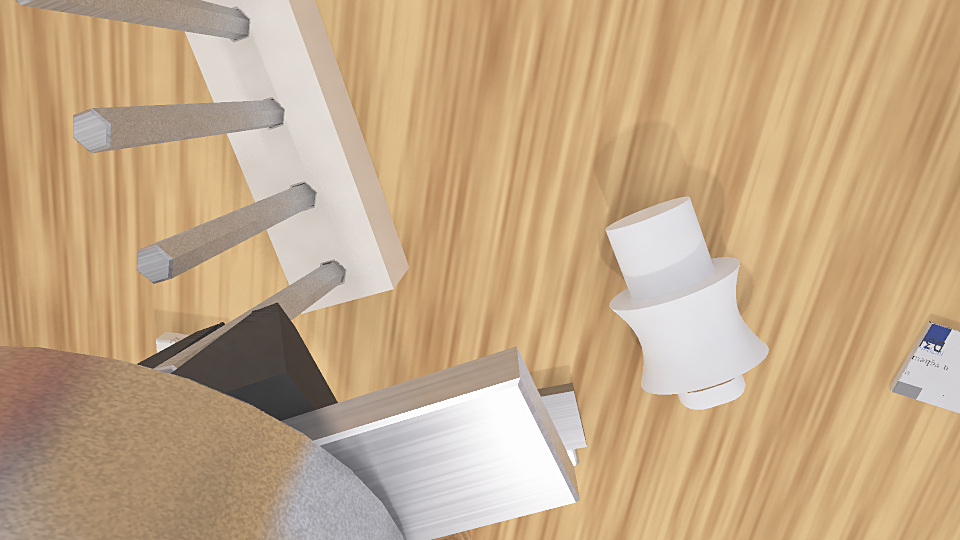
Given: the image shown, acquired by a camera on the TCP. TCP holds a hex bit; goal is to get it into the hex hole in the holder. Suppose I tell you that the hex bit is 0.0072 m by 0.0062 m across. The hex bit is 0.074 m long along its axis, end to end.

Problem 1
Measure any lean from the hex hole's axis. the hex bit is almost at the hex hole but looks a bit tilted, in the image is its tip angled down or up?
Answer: its tip is angled down.
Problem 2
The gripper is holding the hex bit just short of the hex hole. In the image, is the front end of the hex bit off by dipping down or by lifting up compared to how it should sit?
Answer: down
